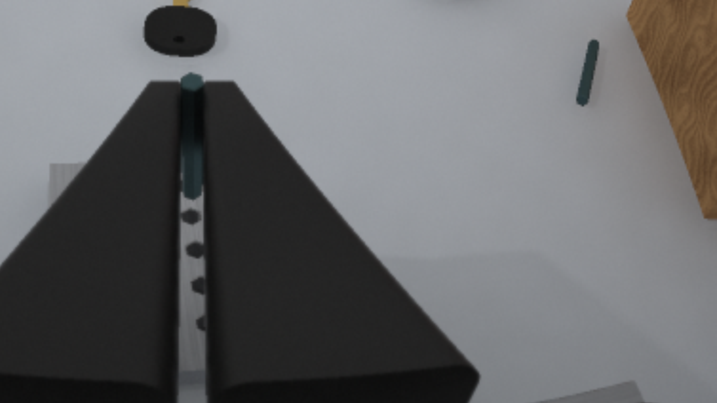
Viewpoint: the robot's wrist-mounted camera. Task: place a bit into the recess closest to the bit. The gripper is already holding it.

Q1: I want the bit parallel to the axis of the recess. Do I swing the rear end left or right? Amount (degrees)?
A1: 3 degrees right
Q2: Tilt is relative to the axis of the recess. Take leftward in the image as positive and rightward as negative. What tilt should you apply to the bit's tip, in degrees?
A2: 3°
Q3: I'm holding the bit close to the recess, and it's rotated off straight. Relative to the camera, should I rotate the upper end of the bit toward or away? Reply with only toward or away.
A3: away
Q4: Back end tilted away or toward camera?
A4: toward
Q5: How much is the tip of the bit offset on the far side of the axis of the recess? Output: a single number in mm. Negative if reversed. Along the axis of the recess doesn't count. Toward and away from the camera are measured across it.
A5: 2.3
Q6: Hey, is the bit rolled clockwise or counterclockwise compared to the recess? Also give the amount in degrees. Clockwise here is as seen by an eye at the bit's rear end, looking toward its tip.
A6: Can't tell exactly from this view: probably between 19 degrees clockwise and 10 degrees counterclockwise. A closer look or another angle would help.
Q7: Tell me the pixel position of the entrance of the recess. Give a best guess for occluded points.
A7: (196, 249)
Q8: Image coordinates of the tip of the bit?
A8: (192, 192)
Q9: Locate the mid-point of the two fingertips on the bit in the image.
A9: (192, 112)
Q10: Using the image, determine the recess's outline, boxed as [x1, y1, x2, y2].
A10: [186, 241, 205, 257]
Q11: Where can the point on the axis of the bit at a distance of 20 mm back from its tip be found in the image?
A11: (192, 141)
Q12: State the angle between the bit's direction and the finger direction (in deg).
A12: 74
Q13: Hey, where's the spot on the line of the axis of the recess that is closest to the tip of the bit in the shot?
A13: (201, 201)
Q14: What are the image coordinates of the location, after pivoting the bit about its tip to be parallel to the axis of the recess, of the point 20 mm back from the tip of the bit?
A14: (198, 129)
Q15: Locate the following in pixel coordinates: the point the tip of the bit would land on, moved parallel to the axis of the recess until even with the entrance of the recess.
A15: (187, 240)
